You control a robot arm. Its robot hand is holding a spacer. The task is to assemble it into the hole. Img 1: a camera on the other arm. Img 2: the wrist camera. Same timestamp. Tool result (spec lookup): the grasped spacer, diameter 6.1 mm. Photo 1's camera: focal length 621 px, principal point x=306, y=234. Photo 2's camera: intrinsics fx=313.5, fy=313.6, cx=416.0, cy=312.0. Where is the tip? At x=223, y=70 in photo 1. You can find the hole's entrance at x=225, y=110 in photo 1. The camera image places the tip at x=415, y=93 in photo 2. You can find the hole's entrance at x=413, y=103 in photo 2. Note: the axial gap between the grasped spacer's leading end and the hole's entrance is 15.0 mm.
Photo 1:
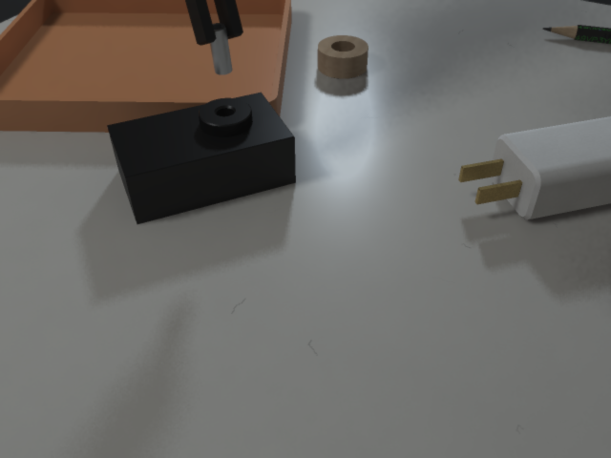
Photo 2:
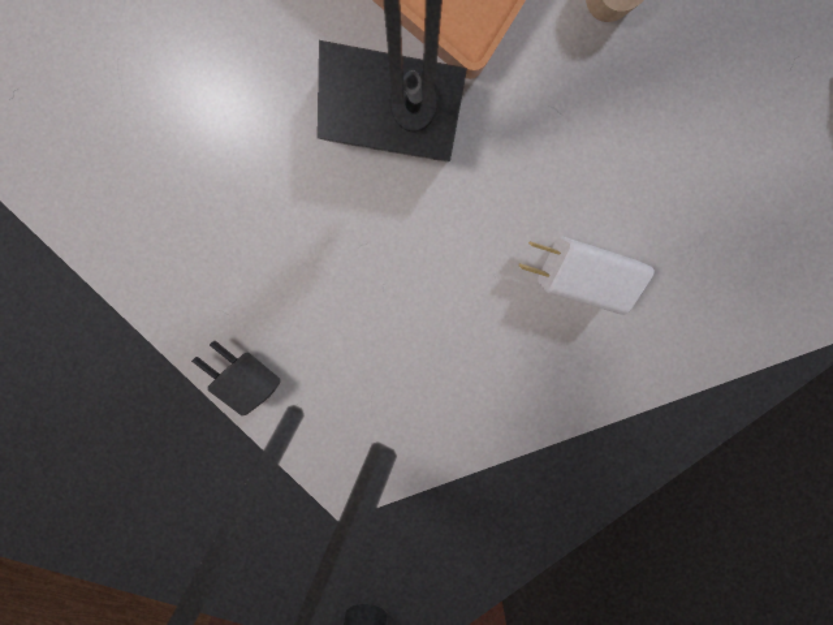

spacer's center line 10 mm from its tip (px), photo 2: x=413, y=86
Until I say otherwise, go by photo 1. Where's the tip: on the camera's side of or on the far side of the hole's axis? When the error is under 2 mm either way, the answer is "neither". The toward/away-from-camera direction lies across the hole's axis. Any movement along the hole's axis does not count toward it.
neither
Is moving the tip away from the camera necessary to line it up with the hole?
no
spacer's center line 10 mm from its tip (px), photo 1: x=219, y=43
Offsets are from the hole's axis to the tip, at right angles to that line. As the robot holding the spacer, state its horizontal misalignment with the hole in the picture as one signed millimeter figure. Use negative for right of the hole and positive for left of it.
-1.0 mm
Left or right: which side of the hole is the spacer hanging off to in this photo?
right
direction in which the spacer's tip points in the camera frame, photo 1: [0.06, 0.72, 0.69]
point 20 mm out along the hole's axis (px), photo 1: x=219, y=58
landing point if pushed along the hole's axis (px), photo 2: x=416, y=101
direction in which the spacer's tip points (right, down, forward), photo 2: [0.08, -0.41, 0.91]
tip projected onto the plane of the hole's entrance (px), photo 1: x=227, y=108
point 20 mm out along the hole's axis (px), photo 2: x=411, y=93
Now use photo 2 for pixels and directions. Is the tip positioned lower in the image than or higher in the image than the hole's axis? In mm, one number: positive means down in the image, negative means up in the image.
-0.8
